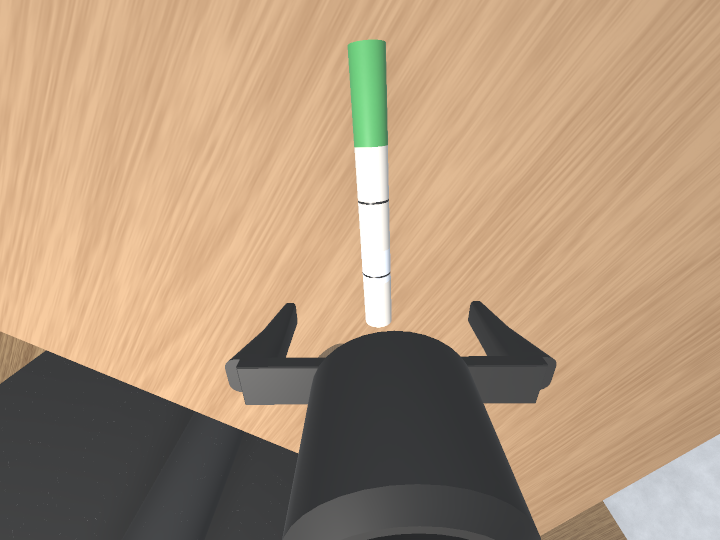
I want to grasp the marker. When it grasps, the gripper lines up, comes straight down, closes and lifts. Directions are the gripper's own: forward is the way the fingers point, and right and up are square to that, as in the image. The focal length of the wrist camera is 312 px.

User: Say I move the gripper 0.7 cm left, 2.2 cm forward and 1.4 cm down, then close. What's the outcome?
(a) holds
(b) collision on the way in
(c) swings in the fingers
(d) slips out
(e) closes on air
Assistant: a

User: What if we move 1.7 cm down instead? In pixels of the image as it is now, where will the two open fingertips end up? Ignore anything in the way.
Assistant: (299, 338) and (464, 337)

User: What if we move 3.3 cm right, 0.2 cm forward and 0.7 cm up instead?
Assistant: (356, 298) and (531, 297)

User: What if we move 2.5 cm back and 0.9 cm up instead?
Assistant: (284, 326) and (488, 324)
